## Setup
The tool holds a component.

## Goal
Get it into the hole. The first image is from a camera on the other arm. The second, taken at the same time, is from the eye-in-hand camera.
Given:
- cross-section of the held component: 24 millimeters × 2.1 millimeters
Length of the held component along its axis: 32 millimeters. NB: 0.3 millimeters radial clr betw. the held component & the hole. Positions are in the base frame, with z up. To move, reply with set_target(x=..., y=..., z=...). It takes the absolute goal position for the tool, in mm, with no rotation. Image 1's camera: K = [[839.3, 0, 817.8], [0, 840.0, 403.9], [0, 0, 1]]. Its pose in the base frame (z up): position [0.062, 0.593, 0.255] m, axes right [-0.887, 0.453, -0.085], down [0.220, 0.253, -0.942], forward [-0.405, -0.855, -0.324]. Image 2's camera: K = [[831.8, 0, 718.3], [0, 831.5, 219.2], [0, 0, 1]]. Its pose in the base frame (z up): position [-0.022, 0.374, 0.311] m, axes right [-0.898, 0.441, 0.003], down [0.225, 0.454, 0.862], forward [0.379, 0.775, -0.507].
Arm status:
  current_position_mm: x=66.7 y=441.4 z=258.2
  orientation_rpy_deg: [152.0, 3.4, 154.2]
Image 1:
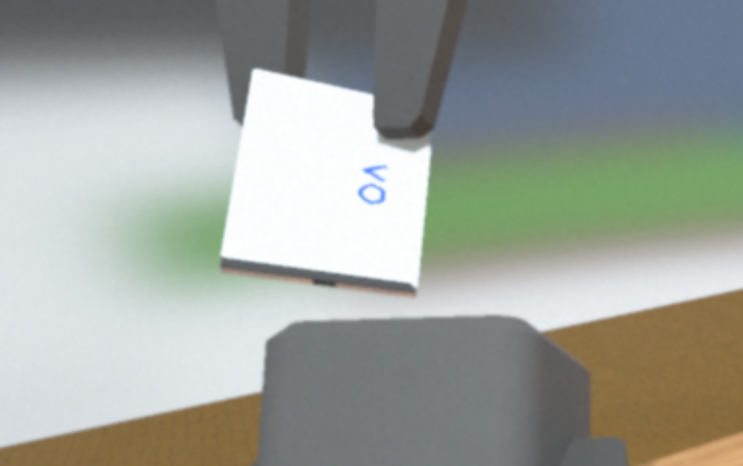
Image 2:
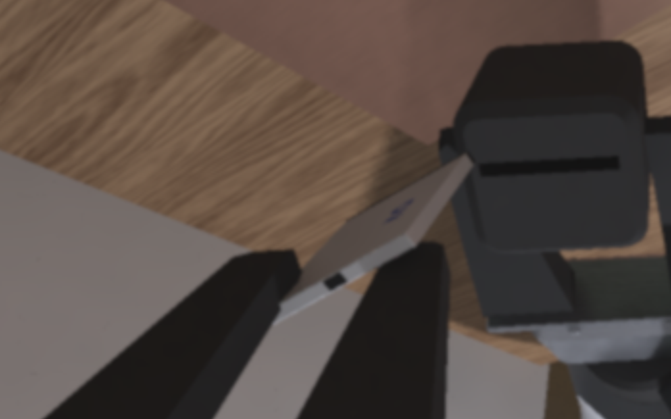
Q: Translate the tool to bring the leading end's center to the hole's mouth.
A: set_target(x=51.8, y=456.9, z=248.6)
